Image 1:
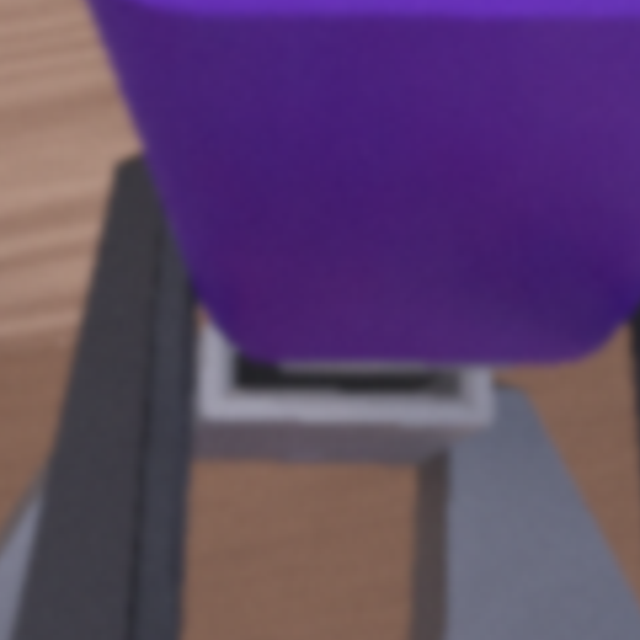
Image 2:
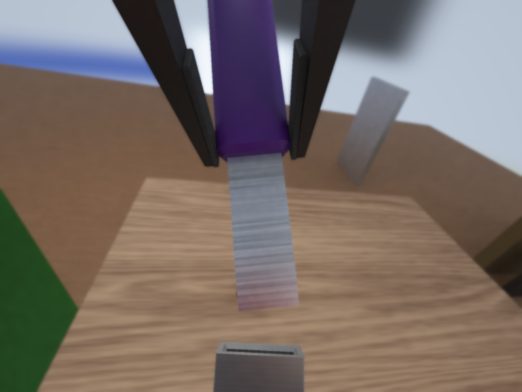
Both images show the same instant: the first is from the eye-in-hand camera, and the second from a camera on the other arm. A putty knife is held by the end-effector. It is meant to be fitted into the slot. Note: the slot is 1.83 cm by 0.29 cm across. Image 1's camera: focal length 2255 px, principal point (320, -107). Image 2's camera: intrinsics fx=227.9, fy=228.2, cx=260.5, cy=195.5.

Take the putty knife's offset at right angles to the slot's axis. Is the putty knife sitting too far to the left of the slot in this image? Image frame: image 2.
No
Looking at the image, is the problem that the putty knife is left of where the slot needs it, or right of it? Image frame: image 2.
It's right of it.
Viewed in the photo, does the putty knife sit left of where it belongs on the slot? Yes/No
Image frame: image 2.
No
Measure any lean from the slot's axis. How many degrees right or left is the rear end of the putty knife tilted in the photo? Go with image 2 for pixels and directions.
7.8° left.
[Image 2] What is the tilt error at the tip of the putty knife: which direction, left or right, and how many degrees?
Right, 7.8°
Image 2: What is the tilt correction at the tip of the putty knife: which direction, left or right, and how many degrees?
Left, 7.8°
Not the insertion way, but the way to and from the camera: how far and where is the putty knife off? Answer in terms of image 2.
1 mm too close to the camera
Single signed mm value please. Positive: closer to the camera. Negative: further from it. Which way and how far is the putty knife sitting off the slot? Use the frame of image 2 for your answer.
1
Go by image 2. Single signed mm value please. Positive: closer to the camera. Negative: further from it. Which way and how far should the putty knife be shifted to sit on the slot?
-1
